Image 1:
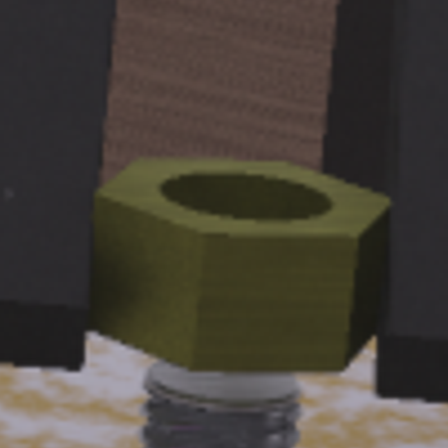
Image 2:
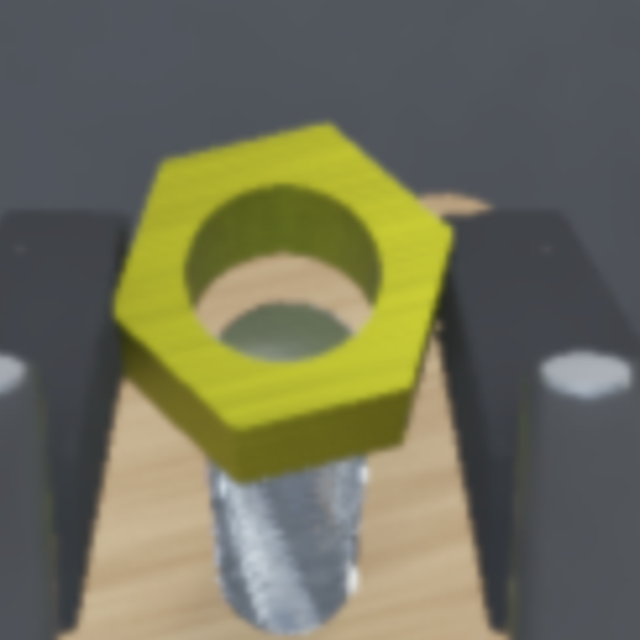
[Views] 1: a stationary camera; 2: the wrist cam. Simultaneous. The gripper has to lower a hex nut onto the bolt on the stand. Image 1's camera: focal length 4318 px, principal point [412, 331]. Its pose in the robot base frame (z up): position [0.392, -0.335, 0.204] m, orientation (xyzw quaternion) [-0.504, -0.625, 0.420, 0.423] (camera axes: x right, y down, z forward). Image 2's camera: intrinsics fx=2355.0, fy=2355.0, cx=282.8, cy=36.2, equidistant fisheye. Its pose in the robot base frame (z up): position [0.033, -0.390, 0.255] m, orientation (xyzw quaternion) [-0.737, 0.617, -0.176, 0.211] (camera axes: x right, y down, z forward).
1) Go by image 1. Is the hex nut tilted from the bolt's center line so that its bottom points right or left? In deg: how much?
0°
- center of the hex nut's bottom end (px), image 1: [232, 332]
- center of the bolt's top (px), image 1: [224, 376]
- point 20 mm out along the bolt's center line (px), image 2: [287, 241]
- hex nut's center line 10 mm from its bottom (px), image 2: [283, 273]
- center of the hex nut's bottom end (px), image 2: [283, 339]
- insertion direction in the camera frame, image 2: [0.00, 0.53, 0.85]

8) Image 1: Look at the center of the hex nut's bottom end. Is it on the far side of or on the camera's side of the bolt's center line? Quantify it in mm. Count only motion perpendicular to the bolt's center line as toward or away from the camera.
camera's side, 1.0 mm

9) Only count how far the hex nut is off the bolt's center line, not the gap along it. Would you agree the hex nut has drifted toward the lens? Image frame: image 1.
Yes
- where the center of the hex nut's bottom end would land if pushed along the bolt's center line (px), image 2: [283, 361]
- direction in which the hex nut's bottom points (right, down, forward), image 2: [0.00, 0.53, 0.85]
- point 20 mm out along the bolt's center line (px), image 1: [250, 110]
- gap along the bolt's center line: 3.7 mm
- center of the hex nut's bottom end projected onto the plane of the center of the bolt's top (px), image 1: [227, 381]
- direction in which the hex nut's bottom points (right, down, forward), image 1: [-0.11, 0.95, 0.29]
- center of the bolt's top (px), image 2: [287, 374]

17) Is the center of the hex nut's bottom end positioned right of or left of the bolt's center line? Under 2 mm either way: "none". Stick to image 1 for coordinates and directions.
none
